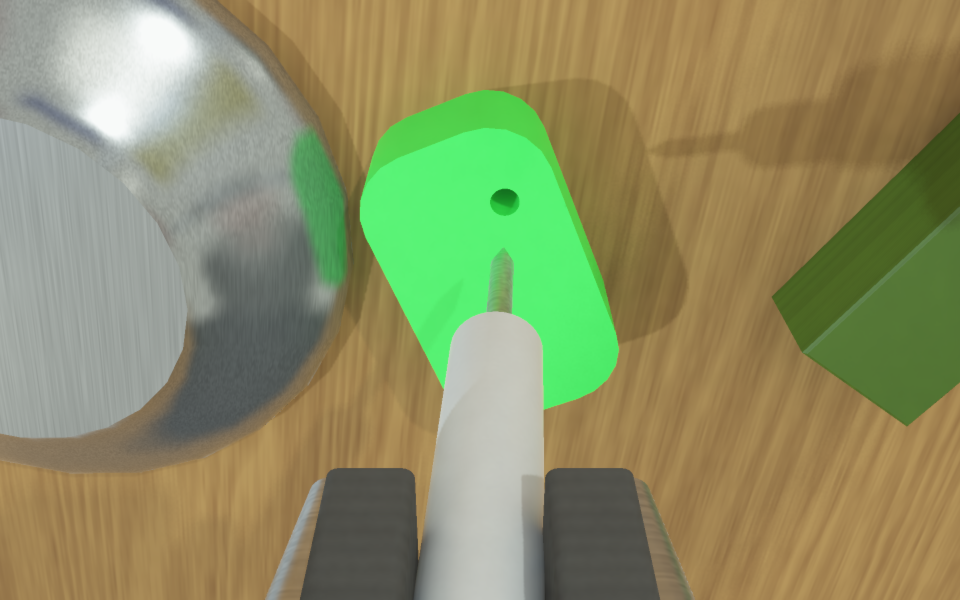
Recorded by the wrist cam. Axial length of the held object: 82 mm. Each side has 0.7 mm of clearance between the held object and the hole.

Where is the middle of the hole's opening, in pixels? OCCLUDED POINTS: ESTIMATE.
[504, 202]
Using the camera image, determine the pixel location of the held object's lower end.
[503, 249]
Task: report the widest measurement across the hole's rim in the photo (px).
30 px
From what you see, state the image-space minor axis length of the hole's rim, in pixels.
27 px
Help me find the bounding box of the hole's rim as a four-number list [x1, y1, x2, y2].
[490, 188, 519, 215]
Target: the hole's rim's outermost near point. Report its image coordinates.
[504, 188]
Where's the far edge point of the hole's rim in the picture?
[505, 215]
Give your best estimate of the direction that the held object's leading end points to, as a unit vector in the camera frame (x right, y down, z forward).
[0.05, -0.50, 0.87]
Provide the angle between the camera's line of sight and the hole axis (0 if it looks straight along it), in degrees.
24°
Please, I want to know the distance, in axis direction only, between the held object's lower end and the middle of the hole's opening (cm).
1.41 cm
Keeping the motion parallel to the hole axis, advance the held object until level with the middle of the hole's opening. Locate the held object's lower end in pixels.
[501, 213]
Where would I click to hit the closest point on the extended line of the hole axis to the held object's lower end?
[506, 237]
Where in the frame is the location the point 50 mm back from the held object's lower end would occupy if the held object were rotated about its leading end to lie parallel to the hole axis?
[512, 441]
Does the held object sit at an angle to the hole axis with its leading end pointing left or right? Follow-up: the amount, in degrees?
right, 3°
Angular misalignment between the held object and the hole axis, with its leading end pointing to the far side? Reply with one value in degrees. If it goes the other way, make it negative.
0
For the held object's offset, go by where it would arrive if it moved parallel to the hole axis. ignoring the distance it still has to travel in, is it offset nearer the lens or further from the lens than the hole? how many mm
further from the lens, 2.0 mm
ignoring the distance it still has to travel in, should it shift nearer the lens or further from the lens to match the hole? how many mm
nearer the lens, 2.0 mm
